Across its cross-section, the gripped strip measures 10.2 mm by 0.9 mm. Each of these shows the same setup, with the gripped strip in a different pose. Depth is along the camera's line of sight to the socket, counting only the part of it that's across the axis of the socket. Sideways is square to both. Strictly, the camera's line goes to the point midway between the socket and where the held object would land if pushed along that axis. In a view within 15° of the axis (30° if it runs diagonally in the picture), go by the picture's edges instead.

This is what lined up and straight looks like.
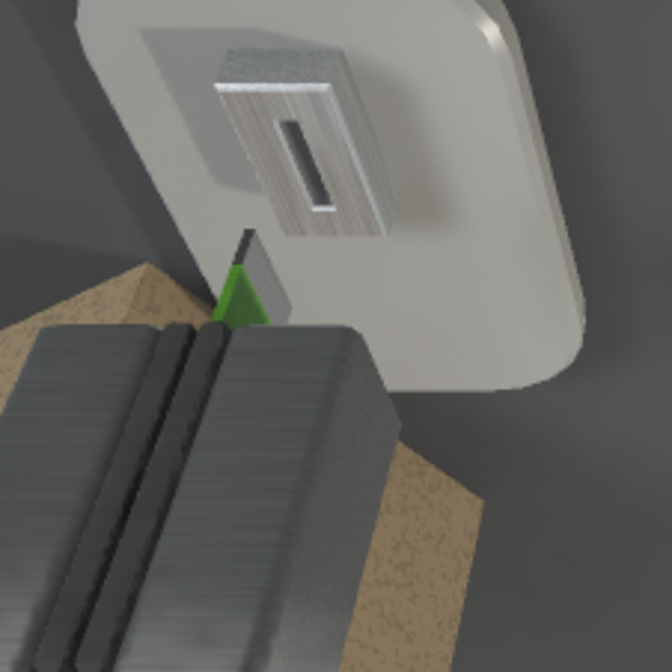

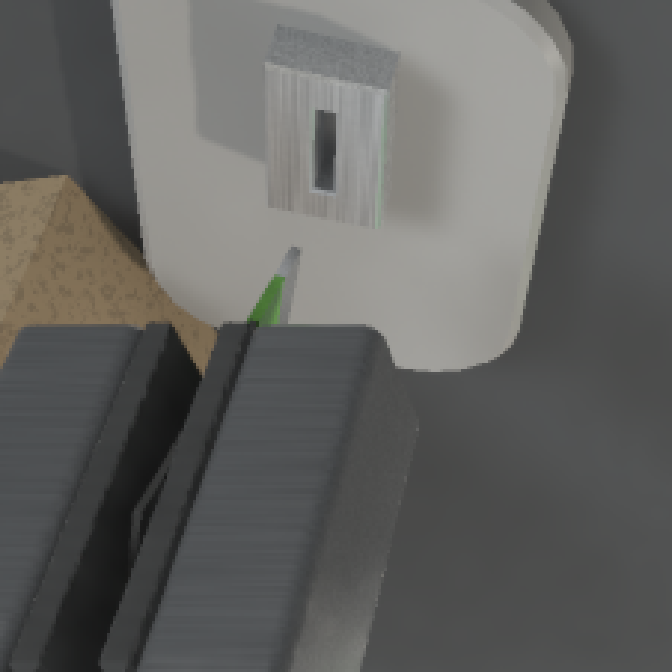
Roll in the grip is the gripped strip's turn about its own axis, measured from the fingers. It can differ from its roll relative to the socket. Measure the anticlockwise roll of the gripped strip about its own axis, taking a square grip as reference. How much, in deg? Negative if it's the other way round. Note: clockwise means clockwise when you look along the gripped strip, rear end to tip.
-22.0

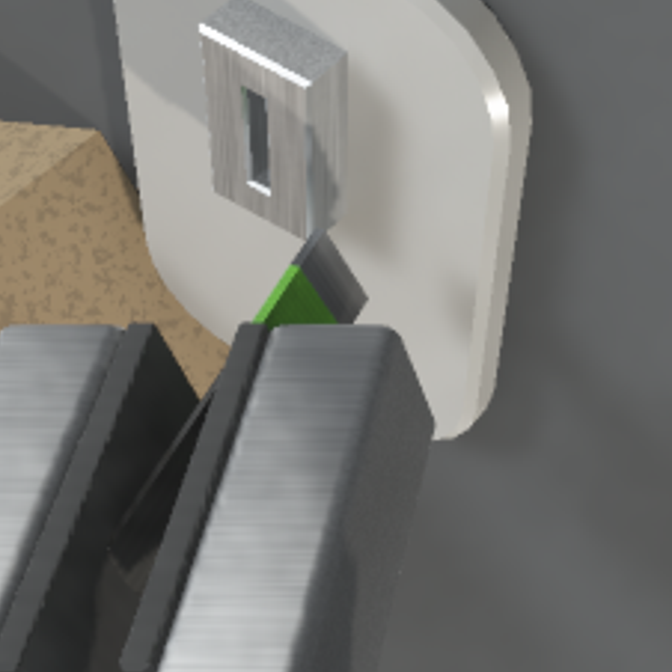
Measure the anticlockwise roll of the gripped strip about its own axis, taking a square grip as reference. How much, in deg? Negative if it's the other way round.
4.1

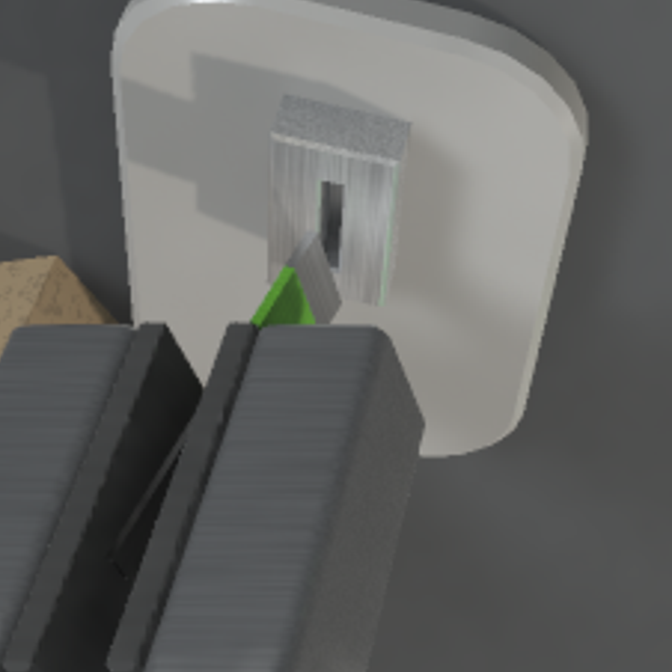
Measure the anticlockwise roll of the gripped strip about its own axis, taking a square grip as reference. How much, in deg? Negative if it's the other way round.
-5.8
